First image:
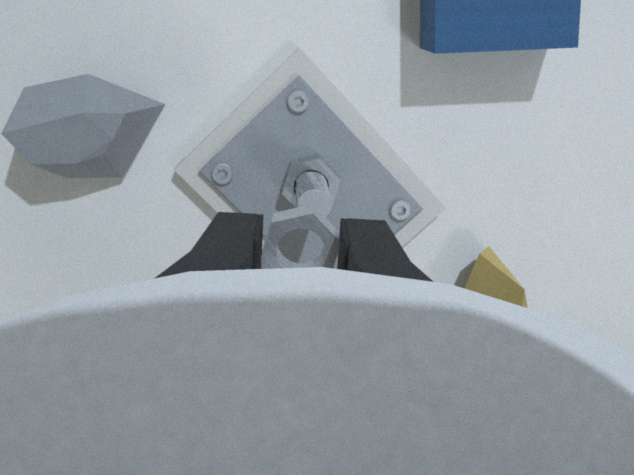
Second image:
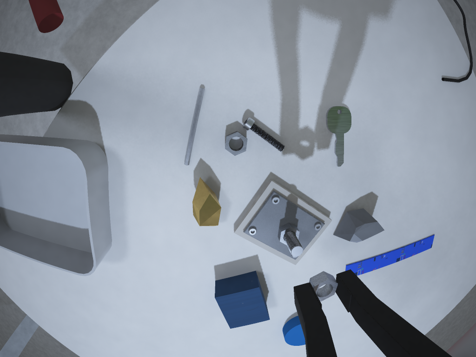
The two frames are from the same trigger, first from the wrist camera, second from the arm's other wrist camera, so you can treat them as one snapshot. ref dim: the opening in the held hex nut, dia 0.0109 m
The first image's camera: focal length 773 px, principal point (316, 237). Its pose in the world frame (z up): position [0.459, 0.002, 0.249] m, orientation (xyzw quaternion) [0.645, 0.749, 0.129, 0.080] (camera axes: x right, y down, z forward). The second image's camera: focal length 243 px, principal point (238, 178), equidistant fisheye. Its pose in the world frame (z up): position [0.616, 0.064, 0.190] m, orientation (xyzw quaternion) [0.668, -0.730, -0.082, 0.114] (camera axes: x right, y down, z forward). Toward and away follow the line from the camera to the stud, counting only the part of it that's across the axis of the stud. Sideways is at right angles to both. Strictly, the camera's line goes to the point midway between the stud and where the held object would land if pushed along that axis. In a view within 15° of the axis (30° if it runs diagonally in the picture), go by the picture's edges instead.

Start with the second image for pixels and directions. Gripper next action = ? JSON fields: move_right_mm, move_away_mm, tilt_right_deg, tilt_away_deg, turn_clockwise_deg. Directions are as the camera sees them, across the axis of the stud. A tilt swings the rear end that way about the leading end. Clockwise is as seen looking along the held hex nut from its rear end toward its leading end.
{"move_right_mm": -4.2, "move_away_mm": -2.9, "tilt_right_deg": -2, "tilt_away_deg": -1, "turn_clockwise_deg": 0}

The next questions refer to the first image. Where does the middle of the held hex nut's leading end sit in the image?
(300, 241)

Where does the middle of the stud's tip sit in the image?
(314, 206)

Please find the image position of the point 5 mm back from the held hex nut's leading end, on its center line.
(300, 247)

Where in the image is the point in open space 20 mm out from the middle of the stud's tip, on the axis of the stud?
(318, 226)

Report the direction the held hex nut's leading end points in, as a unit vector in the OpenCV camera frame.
[-0.01, -0.29, 0.96]

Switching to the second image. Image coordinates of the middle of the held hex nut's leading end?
(319, 282)

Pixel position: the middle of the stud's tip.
(297, 251)

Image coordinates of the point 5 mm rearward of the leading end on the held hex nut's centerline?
(322, 287)

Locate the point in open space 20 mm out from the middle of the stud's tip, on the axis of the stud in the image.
(304, 266)

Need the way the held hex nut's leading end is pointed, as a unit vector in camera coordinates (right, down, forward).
[-0.09, -0.27, 0.96]

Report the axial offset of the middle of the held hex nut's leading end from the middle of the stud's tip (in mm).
37.2 mm

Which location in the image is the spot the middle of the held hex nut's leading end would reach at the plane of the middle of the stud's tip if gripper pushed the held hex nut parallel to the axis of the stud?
(303, 251)

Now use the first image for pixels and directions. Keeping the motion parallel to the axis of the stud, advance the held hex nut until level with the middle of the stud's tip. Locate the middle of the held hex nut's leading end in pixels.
(297, 200)
